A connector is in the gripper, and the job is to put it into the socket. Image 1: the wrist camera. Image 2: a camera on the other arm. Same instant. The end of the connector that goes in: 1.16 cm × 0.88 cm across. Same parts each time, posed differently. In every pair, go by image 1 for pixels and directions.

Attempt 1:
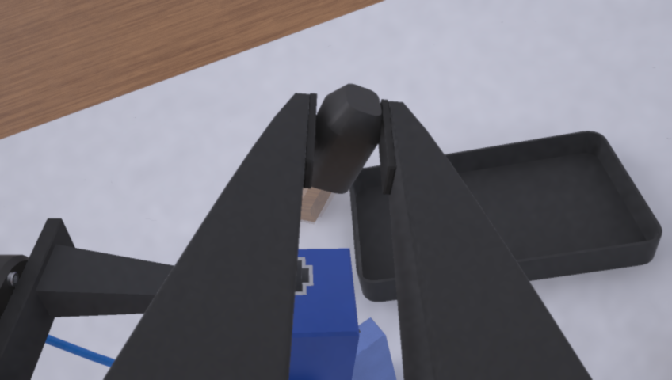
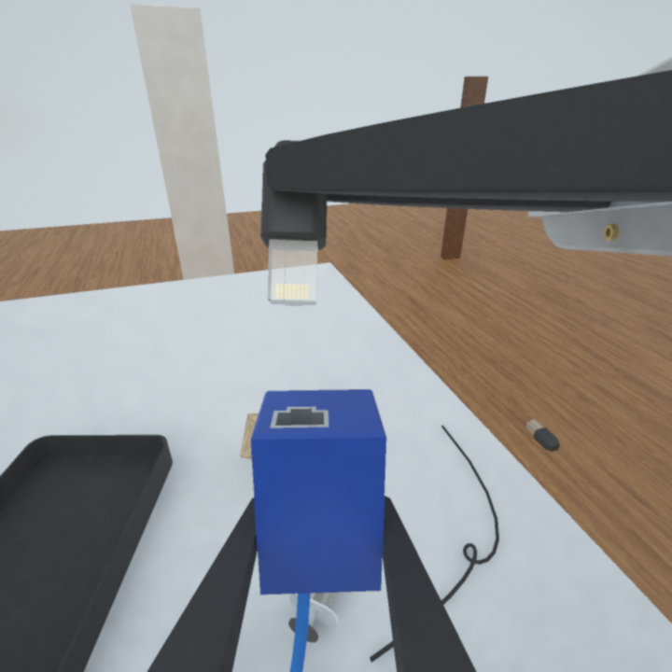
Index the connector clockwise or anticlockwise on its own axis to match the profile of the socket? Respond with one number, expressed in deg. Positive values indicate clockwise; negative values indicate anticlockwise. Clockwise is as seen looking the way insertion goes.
0
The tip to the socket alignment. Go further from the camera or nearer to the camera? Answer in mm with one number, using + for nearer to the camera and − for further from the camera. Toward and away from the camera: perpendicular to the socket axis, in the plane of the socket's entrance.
1
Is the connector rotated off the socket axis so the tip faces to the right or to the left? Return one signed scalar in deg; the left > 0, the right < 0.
20
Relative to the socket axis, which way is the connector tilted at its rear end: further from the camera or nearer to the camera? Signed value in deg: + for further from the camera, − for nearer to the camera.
-1
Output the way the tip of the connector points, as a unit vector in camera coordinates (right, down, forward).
[-0.40, 0.65, 0.65]

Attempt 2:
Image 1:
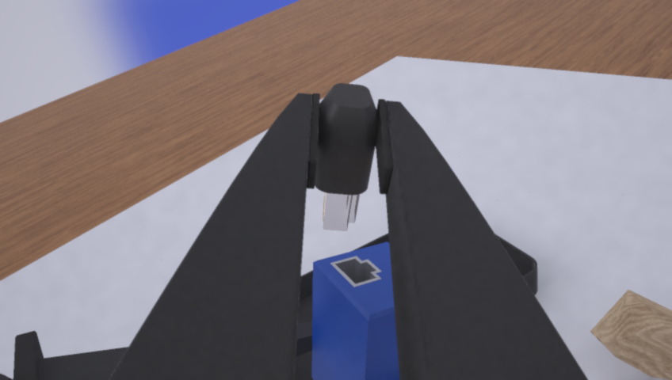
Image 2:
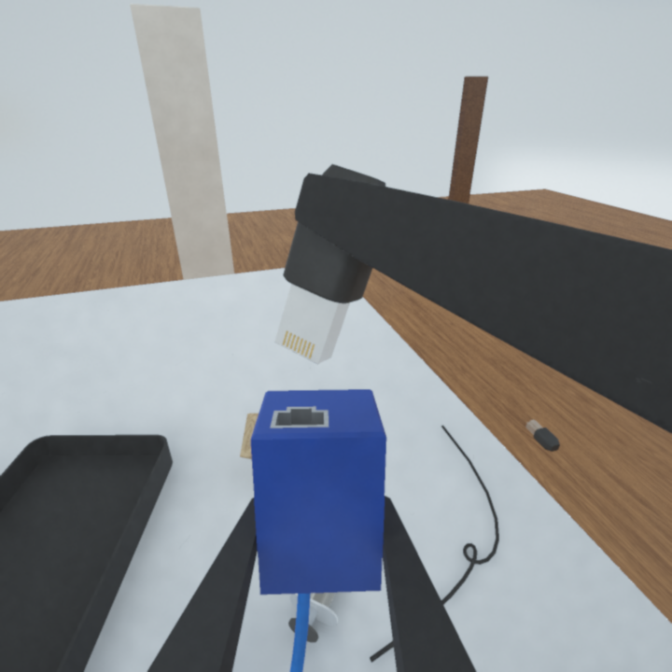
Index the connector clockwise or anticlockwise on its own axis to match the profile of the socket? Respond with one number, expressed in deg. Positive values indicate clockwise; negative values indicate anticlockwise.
-28
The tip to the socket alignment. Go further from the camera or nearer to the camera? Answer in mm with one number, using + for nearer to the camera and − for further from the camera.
-6
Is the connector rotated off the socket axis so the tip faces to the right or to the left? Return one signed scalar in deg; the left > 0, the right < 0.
5
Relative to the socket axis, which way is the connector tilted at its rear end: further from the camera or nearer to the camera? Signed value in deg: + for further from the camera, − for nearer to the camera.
-18
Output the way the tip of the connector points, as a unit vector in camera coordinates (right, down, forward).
[-0.10, 0.74, 0.67]

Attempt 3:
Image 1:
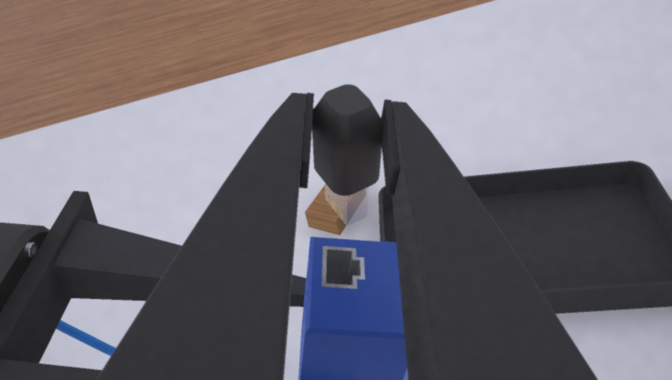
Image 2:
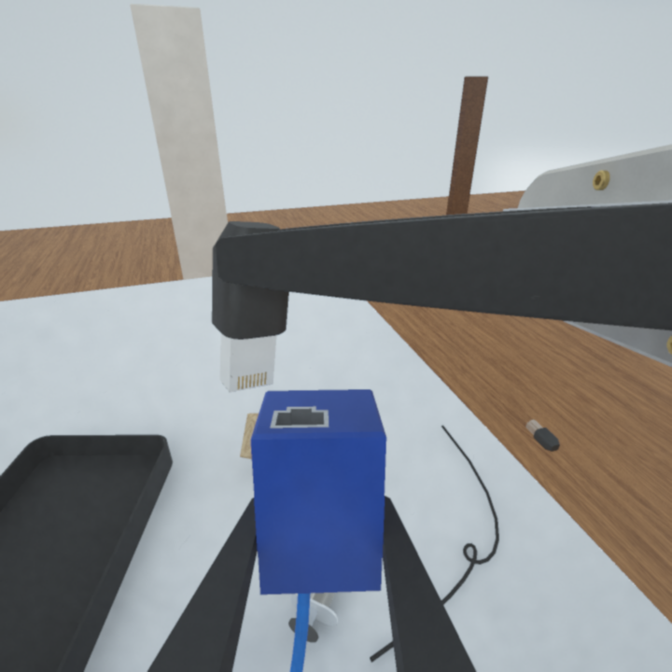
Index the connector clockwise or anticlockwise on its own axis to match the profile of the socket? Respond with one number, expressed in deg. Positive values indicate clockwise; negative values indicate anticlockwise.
32
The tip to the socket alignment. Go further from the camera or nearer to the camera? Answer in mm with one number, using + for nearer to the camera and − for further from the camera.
13
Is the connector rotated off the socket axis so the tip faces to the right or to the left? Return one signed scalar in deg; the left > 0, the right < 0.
-5
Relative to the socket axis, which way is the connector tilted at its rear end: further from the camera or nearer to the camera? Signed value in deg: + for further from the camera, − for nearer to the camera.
-7
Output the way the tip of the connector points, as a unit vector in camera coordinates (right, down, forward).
[0.00, 0.66, 0.75]
